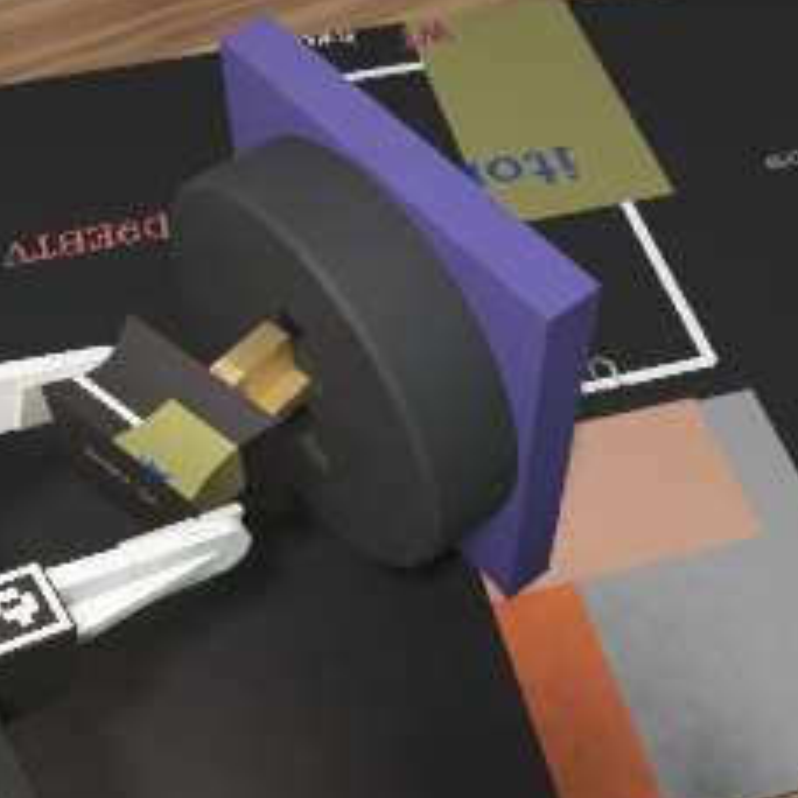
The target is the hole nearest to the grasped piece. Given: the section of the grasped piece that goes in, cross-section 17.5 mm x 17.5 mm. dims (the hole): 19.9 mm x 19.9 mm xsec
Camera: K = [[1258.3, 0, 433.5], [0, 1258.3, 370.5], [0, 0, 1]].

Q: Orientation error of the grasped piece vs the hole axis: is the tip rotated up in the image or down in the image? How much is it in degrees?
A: Up, 9 deg

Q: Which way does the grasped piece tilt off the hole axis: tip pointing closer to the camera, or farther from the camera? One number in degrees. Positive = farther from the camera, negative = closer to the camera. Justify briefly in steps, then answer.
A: If it were straight, the grasped piece would be seen about 71° from end-on
It's seen about 66° from end-on
Its back end leans 71 - 66 = 5° closer to the camera, so its tip points farther from the camera
Answer: 5

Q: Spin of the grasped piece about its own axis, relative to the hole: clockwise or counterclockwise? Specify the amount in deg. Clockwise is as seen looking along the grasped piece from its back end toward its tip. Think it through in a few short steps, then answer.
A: Across its tip, its midline runs from [255, 333] to [308, 369]
Matched to the hole, that would run from [255, 333] to [308, 369]
So it's rolled about 0°
Answer: 0 deg
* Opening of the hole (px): [294, 347]
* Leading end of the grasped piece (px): [281, 351]
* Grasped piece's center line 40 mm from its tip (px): [153, 464]
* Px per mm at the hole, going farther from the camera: 1.5
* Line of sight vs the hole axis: 70 deg
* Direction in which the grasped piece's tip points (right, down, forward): [0.63, -0.61, 0.48]
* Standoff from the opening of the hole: 2.4 mm
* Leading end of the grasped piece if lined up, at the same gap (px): [286, 352]
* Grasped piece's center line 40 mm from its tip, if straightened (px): [131, 441]
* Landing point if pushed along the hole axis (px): [290, 346]
